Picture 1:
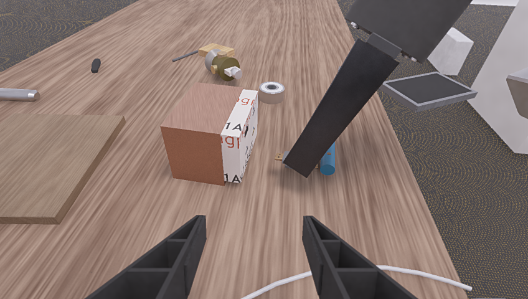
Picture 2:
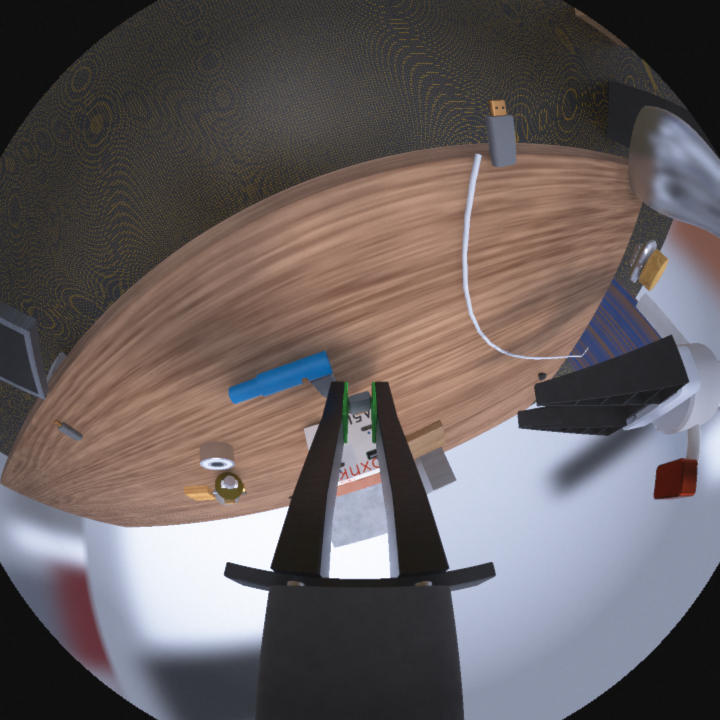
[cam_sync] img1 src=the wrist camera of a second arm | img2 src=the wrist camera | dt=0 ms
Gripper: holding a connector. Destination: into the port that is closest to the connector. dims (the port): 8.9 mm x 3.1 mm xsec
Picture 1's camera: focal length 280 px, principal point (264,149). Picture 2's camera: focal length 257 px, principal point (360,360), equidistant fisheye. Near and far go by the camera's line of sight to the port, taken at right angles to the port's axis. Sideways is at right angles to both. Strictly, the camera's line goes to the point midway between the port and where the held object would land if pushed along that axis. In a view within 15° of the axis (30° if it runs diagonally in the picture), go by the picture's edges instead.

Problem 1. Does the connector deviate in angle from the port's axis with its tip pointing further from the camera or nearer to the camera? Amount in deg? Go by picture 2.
further, 9.2°
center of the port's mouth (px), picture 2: (367,427)
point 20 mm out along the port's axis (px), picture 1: (269,153)
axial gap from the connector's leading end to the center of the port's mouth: 25 mm
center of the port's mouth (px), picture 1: (246,150)
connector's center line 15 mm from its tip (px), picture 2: (360,405)

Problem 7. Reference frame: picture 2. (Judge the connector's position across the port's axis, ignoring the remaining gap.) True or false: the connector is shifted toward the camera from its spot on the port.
False

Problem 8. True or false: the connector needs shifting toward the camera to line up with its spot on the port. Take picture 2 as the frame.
True
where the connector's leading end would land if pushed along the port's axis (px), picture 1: (246,152)
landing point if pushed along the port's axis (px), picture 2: (365,425)
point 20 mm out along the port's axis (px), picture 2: (363,417)
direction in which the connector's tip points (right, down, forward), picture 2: [0.02, 0.47, 0.88]

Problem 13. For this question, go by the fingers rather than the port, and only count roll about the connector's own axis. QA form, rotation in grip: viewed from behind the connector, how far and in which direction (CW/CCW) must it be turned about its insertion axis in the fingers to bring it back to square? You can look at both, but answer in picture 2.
16.2° CW

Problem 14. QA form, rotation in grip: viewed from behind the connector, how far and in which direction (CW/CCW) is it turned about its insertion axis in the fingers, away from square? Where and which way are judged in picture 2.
16.2° CCW
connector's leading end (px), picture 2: (360,412)
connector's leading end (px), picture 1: (275,156)

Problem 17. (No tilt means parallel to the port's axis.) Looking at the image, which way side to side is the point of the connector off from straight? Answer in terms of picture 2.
Left
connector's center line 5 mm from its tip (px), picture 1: (281,157)

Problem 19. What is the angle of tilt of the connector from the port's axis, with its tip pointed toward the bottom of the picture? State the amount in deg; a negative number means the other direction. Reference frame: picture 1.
+3.2
